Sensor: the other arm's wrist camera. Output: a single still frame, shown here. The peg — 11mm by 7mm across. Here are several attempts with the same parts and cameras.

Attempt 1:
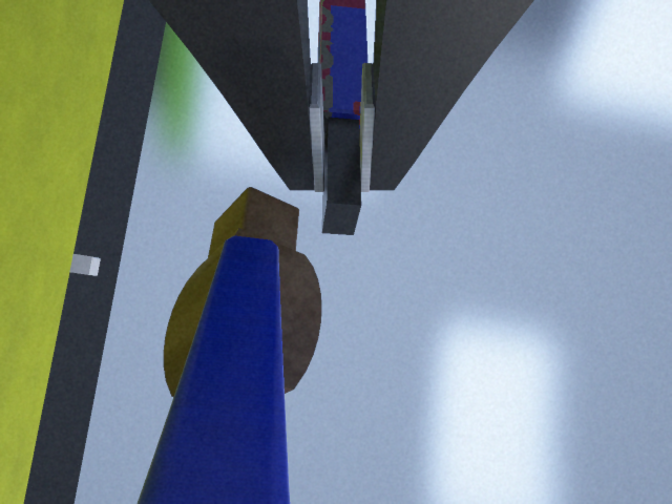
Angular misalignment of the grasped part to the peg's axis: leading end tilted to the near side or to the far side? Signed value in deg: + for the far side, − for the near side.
1
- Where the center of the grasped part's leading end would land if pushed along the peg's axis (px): x=256, y=214

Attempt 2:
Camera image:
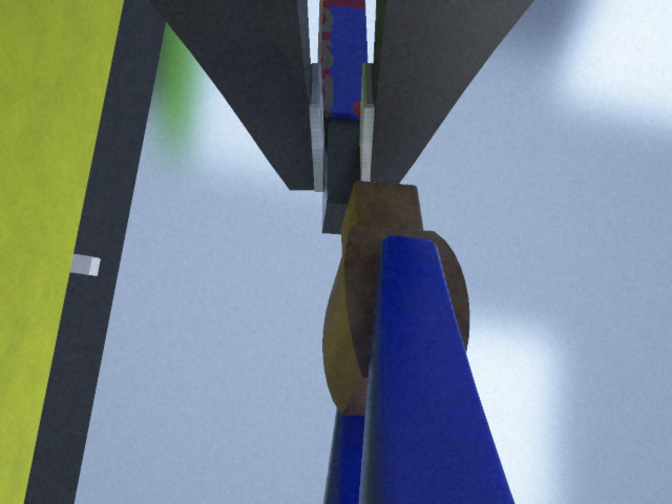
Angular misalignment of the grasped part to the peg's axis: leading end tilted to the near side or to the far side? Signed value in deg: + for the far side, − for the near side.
2
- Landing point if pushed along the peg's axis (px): x=376, y=195

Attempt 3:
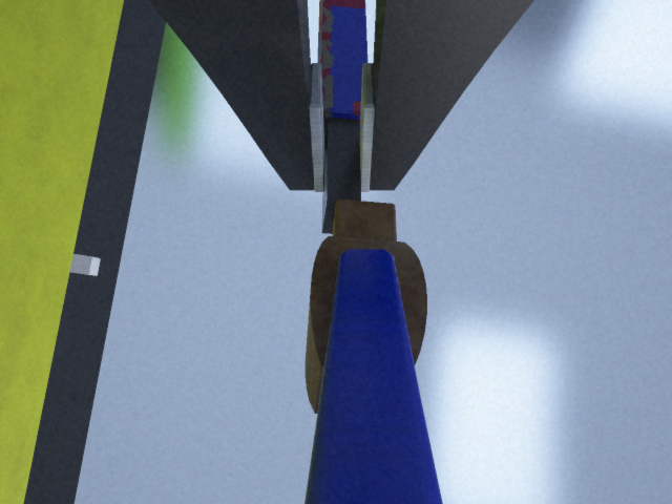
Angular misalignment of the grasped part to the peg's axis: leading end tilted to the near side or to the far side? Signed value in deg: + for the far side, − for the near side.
8
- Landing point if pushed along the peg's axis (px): x=361, y=220

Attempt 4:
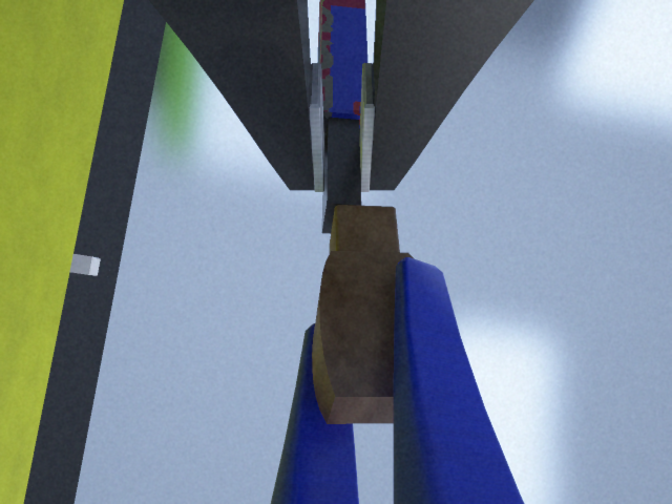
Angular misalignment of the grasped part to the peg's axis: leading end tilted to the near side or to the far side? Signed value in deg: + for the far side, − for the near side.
-1
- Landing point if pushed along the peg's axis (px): x=360, y=216

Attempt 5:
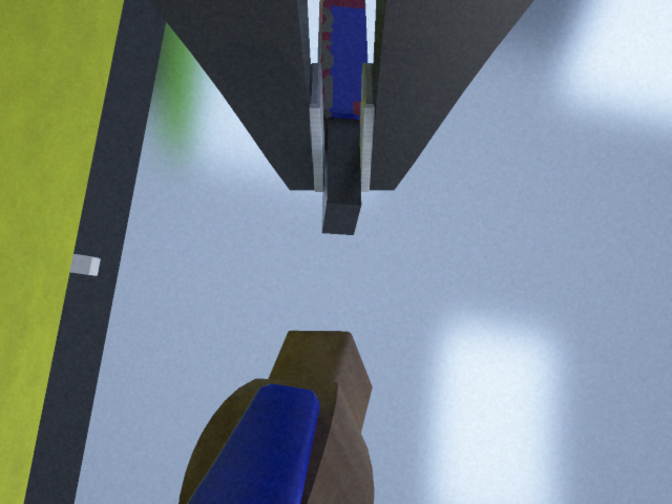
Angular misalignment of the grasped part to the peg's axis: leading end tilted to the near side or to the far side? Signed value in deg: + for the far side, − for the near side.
16
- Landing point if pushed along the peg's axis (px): x=332, y=216

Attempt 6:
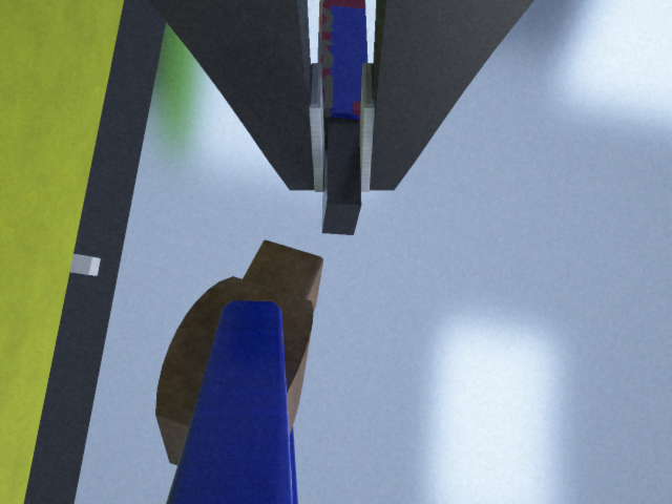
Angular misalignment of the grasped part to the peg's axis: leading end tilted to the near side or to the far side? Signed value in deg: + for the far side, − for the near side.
12
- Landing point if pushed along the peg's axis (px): x=294, y=216

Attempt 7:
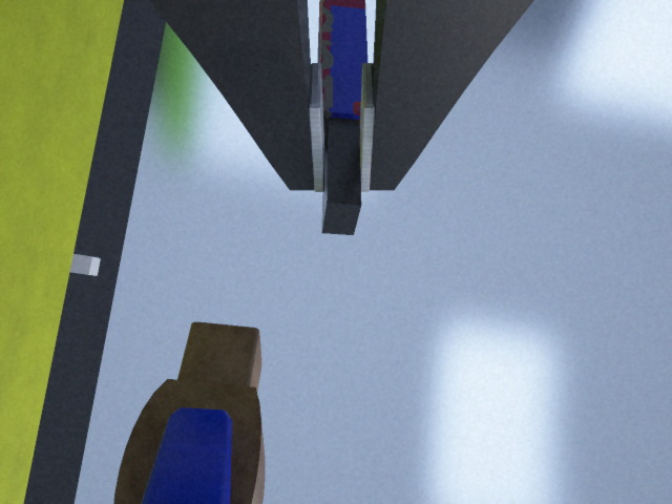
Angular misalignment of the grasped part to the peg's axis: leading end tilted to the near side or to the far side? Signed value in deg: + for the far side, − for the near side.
4
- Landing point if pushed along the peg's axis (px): x=243, y=222

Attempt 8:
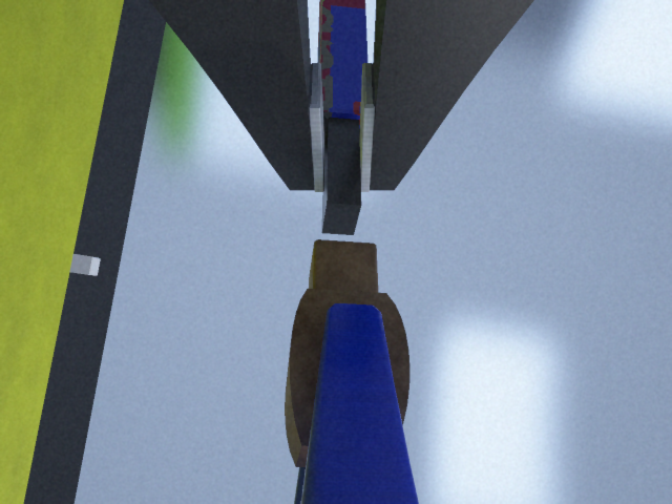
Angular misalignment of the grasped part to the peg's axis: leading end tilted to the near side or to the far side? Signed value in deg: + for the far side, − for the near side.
0
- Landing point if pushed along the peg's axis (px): x=340, y=219
